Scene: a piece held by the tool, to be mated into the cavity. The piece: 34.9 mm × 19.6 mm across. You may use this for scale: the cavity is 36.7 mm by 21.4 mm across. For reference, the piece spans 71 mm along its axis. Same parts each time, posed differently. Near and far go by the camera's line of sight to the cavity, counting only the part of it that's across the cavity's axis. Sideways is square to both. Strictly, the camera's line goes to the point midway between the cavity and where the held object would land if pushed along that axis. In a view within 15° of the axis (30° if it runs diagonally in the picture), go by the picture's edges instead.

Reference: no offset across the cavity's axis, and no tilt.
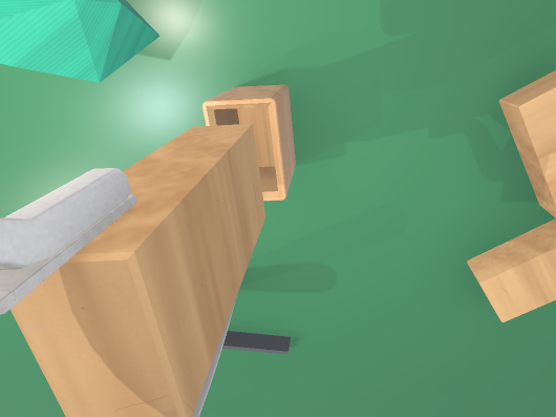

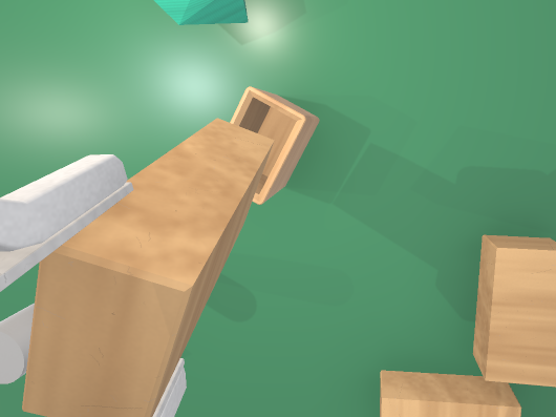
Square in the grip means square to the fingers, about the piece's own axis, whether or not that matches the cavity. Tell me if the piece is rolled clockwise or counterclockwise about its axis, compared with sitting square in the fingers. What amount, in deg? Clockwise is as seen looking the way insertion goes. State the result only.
clockwise, 25°
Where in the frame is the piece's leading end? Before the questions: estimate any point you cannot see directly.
[231, 173]
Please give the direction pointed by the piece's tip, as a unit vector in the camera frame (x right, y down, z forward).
[-0.01, -0.36, 0.93]
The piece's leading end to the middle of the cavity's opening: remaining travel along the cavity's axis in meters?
0.027 m

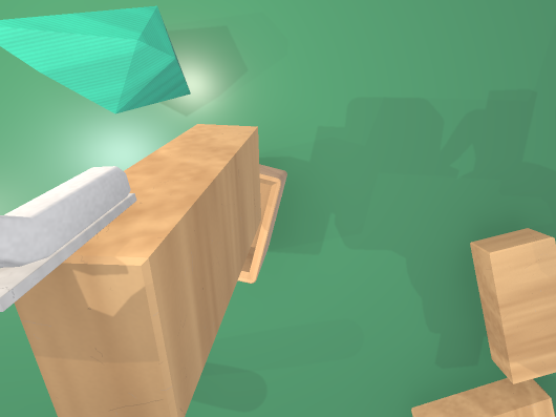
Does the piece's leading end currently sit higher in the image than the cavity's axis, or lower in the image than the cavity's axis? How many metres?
higher, 0.021 m
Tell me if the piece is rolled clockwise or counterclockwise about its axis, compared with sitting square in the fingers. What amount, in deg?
clockwise, 6°
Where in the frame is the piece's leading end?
[231, 173]
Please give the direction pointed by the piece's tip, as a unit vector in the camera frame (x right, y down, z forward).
[-0.01, -0.36, 0.93]
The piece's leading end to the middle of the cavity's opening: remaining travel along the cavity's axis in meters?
0.014 m

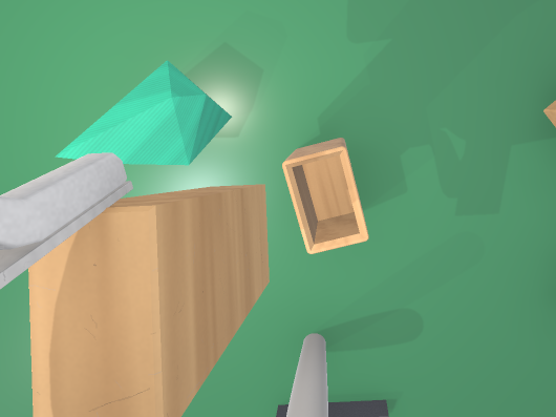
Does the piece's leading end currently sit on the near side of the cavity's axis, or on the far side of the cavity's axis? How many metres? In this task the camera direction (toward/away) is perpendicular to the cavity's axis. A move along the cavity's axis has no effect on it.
far side, 0.016 m
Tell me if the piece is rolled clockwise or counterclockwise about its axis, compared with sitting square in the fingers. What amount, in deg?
0°
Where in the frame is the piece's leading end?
[240, 233]
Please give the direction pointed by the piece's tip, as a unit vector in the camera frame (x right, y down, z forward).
[0.02, 0.01, 1.00]
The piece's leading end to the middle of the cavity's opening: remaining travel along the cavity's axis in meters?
0.026 m
